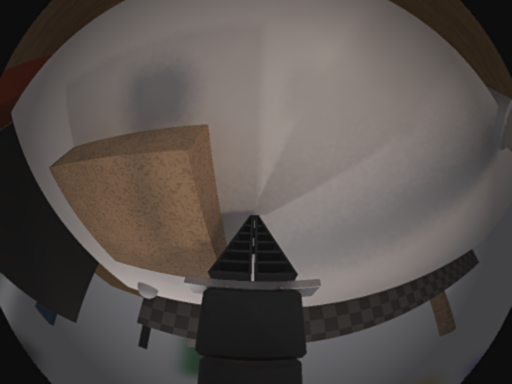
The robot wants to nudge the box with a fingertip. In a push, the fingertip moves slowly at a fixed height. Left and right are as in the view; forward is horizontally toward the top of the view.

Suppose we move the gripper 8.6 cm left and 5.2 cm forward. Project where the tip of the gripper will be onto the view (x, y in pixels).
(147, 173)

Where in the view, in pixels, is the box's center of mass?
(137, 218)

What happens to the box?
It slides, and turns counterclockwise by about 20° (seen from above).
